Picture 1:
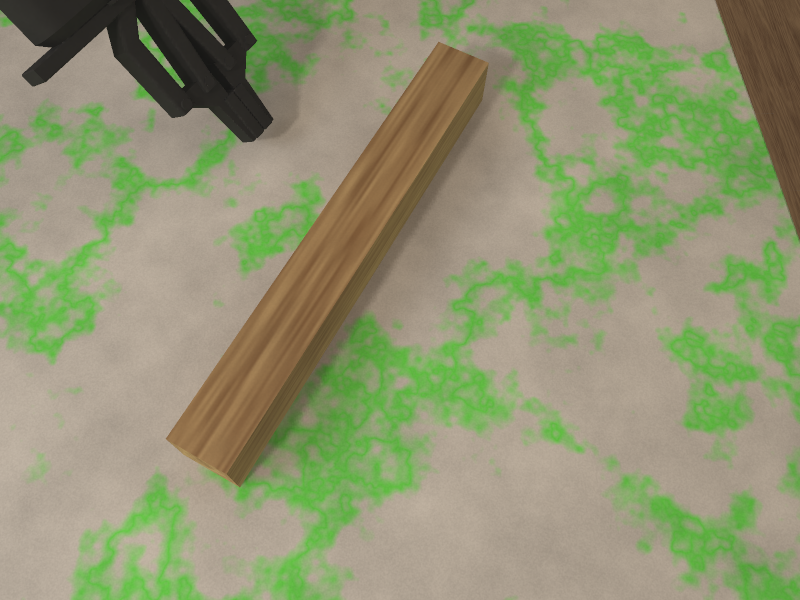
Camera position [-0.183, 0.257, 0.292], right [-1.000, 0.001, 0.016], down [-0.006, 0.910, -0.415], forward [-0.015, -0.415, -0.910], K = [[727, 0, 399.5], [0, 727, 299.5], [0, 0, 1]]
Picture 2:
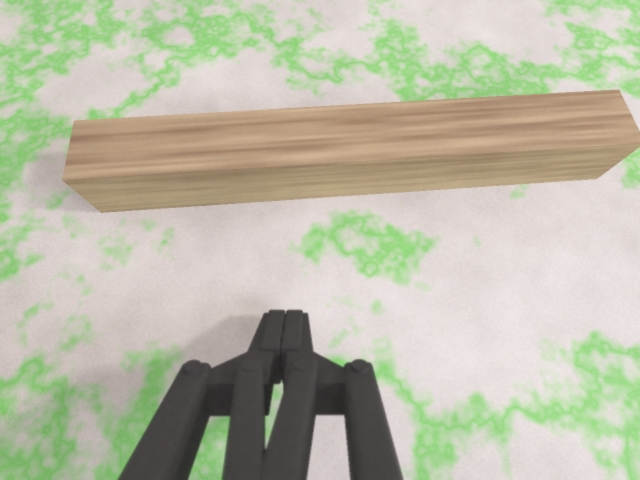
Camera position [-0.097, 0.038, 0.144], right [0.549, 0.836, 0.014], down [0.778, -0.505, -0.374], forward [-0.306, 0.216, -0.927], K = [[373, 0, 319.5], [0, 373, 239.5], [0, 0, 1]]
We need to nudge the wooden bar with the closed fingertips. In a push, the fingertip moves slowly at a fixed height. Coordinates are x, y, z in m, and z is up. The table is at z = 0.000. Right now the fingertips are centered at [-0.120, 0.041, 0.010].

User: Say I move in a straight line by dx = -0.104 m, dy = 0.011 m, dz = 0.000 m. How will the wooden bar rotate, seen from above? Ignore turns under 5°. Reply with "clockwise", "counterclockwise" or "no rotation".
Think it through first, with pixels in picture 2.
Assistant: The push goes from [286, 325] to [186, 114].
In picture 2, it goes mostly up.
The center of mass is at [355, 152].
The push's line passes left of the center of mass.
Pushing up, left of the center of mass, turns it clockwise.
Answer: clockwise

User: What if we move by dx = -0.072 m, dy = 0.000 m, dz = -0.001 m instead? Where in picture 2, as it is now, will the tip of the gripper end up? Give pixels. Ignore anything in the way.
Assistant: [195, 178]

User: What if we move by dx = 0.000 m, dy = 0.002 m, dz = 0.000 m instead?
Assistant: [291, 322]

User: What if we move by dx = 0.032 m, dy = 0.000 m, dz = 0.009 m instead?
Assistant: [338, 409]

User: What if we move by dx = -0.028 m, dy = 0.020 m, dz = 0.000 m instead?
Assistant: [293, 236]

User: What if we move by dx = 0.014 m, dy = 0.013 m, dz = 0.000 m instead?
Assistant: [337, 338]

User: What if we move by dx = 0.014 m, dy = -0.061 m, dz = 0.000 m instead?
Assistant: [140, 474]
